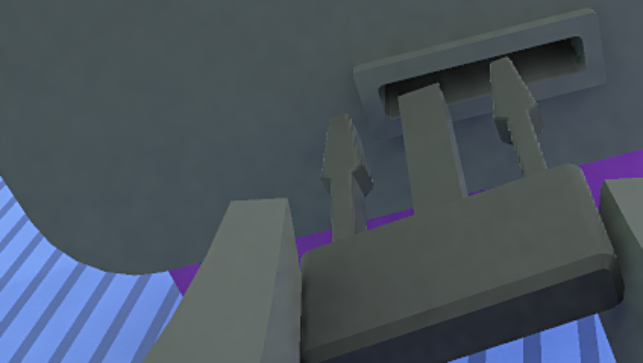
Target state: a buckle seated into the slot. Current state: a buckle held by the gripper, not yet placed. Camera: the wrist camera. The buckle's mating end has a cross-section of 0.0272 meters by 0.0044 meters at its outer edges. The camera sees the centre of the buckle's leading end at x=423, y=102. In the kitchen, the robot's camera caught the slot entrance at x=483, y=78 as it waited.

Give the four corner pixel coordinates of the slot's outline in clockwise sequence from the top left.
x=376, y=86, x=581, y=34, x=587, y=70, x=387, y=120
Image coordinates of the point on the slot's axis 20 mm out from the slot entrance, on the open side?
x=505, y=142
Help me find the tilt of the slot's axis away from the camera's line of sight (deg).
22 degrees
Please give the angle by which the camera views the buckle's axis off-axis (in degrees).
30 degrees
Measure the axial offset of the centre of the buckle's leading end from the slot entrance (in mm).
3.6 mm
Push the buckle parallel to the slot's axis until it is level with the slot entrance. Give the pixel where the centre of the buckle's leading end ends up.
x=421, y=91
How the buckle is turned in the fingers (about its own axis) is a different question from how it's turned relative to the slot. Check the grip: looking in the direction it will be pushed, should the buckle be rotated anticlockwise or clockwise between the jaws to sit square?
It should be rotated clockwise between the jaws.
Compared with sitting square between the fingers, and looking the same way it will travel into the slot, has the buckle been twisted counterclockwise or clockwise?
counterclockwise
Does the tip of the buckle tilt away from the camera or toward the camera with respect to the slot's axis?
toward
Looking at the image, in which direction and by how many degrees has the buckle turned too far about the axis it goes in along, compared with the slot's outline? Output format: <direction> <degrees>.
counterclockwise 6
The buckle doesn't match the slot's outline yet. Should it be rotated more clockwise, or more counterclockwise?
It should be rotated more clockwise.
